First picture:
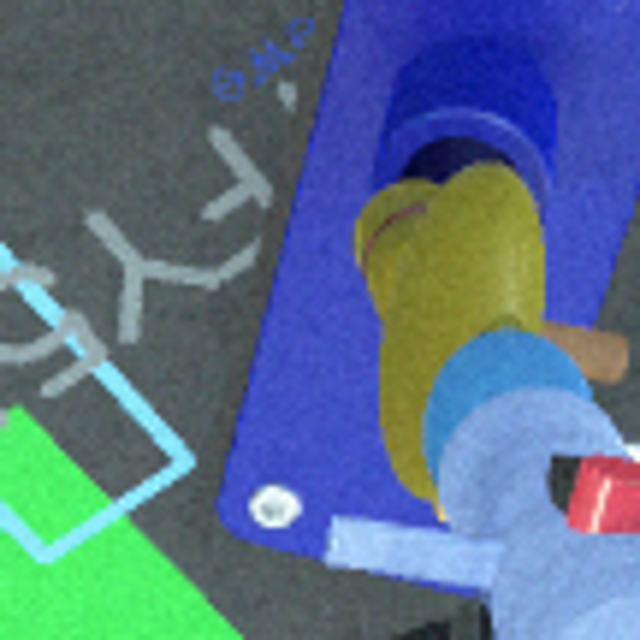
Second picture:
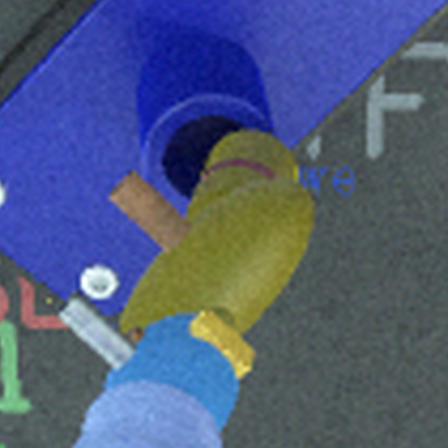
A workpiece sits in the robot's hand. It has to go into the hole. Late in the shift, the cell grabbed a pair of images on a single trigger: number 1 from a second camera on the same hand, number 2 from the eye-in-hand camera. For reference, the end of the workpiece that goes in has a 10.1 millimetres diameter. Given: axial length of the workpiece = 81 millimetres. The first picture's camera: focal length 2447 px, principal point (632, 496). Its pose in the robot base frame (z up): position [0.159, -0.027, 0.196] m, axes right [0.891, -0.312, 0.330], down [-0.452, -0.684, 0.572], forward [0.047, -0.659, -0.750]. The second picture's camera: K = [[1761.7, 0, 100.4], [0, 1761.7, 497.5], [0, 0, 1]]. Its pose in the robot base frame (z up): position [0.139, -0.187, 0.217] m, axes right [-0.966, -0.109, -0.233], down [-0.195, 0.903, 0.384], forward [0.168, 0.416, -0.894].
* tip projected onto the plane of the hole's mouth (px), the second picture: (250, 156)
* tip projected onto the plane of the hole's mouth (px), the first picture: (415, 220)
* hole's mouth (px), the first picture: (460, 195)
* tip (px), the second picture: (253, 170)
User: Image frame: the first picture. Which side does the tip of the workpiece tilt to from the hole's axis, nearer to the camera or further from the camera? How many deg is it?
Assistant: 10 degrees further
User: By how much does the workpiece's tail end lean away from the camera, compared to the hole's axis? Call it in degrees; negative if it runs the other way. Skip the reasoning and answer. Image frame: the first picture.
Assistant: -10
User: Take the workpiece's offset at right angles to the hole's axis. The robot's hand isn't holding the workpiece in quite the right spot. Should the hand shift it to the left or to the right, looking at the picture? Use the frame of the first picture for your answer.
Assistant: It should shift it to the right.
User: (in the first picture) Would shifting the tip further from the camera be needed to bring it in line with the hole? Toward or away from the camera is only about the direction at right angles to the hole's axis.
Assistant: no
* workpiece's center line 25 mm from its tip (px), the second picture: (210, 285)
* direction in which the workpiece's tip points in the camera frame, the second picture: [0.24, -0.60, 0.76]
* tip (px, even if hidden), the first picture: (412, 237)
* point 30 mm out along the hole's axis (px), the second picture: (233, 298)
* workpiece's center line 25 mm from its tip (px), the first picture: (463, 338)
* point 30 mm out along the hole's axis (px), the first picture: (435, 365)
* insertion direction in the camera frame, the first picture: [0.00, -0.52, 0.86]
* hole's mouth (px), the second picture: (210, 159)
